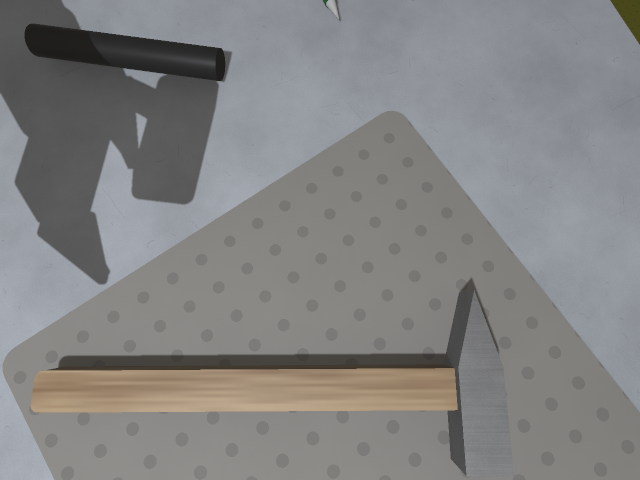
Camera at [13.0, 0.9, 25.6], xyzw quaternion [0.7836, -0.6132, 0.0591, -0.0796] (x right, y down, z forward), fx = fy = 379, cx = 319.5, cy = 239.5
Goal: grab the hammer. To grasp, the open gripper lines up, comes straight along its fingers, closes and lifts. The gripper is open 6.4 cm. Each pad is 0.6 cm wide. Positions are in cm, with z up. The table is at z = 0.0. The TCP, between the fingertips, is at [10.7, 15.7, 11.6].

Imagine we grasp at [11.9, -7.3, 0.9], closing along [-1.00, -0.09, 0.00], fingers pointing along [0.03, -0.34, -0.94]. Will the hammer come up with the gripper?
Yes.
